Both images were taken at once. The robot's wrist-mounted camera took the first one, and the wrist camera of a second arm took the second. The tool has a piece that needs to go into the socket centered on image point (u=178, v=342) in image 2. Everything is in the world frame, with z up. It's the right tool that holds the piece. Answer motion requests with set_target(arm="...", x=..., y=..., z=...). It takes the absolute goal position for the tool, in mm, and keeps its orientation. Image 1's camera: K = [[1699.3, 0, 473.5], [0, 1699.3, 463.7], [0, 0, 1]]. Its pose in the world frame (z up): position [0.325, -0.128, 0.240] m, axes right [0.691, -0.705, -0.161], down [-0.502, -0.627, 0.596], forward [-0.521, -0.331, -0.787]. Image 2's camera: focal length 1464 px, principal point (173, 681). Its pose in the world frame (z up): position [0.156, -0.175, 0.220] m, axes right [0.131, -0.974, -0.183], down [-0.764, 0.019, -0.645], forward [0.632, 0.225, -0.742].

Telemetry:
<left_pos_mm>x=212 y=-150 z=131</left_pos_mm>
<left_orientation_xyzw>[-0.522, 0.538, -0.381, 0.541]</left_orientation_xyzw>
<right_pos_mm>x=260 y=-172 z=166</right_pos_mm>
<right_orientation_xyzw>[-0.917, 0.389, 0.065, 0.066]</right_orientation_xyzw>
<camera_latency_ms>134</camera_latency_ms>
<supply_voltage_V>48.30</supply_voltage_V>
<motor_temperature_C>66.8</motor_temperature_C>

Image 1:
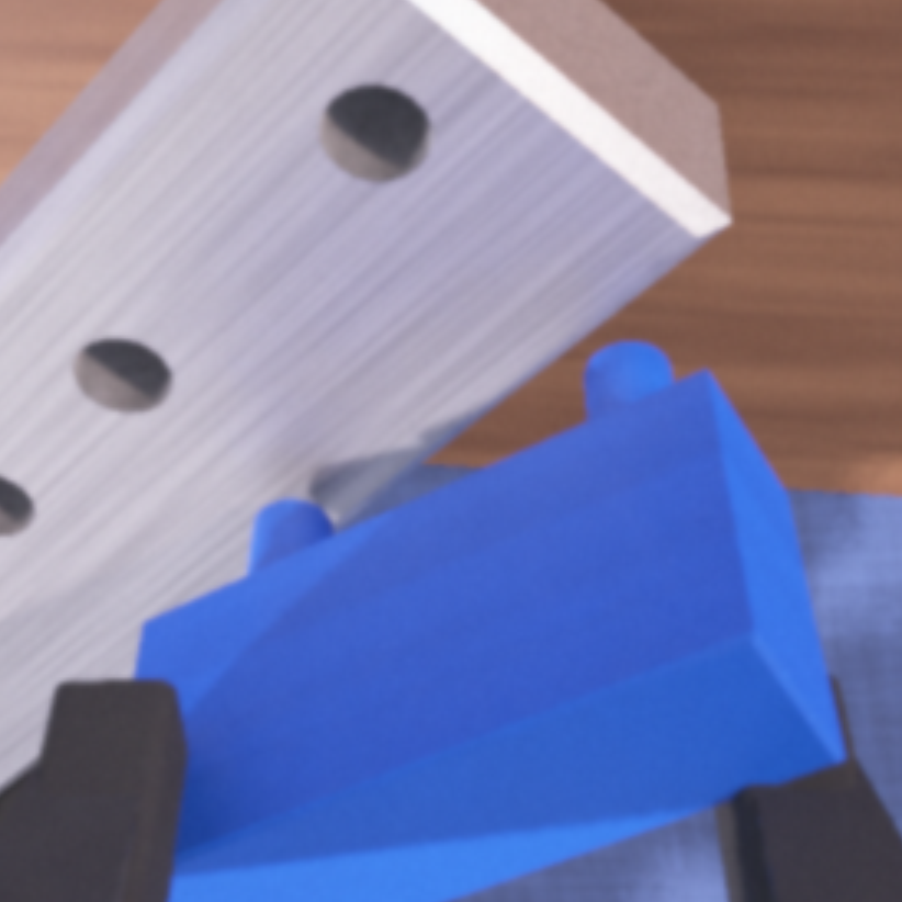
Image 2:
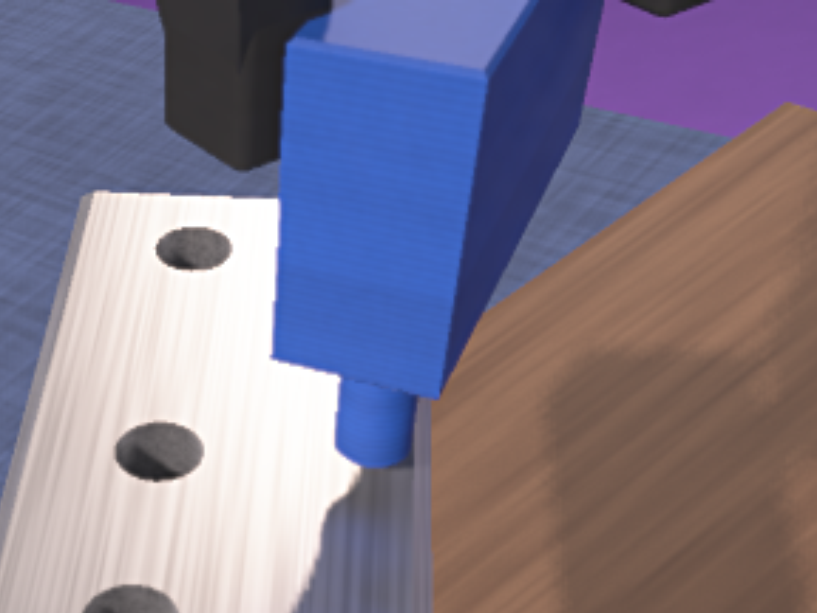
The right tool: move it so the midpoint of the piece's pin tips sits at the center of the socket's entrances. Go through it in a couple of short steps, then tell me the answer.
Now at x=260 y=-172 z=166
Move by x=1 y=21 z=2
x: 260 + 1 = 261
y: -172 + 21 = -151
z: 166 + 2 = 168
=> set_target(arm="right", x=261, y=-151, z=168)
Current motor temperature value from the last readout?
66.8 C
